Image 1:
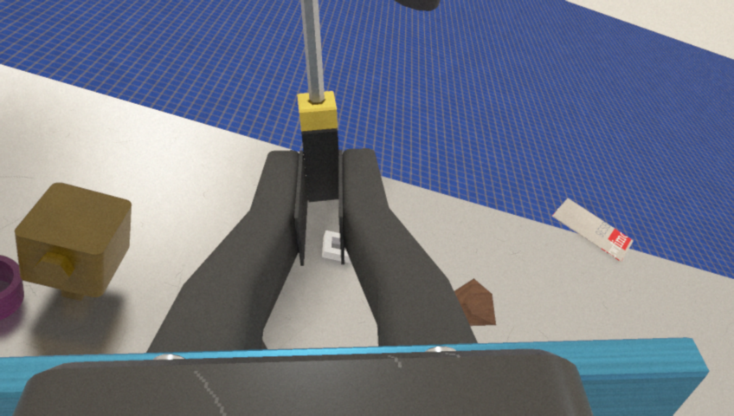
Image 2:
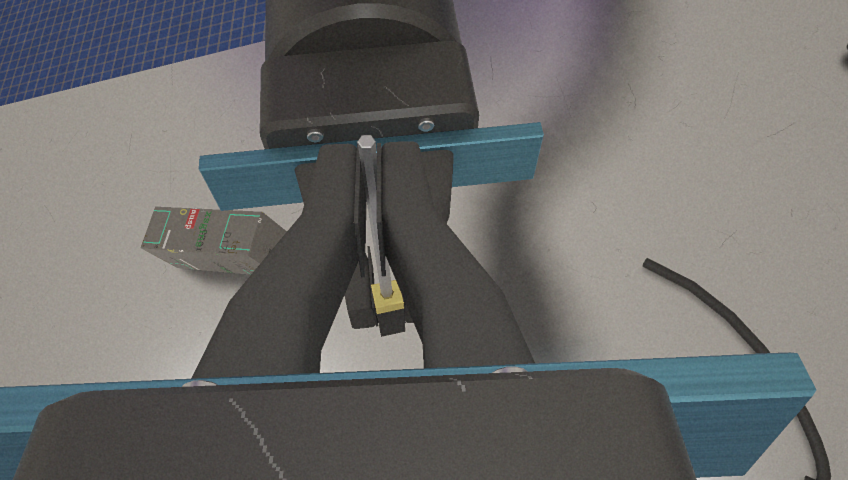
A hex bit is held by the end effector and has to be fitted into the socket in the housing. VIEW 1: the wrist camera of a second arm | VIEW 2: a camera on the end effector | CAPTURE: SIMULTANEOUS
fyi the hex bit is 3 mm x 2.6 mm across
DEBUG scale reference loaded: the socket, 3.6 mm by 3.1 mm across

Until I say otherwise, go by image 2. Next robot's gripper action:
Twist the hex bit 10° counterclockwise, as seen from its back end. Then slide it straight in.
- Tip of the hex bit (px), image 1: [316, 99]
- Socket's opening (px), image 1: [316, 100]
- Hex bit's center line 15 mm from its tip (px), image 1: [311, 25]
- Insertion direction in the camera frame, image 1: [0.01, 0.75, 0.67]
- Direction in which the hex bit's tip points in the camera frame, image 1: [0.01, 0.75, 0.67]
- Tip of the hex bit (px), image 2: [386, 292]
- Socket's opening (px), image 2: [387, 293]
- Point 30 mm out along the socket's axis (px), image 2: [380, 240]
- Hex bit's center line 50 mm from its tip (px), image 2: [373, 192]
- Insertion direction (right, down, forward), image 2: [0.01, 0.46, 0.89]
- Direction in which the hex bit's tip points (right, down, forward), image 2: [0.01, 0.46, 0.89]
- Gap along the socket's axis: 0.2 mm
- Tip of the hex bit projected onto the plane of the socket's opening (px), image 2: [386, 293]
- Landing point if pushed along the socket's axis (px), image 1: [317, 100]
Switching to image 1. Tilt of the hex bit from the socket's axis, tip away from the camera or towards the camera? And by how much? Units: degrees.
0°
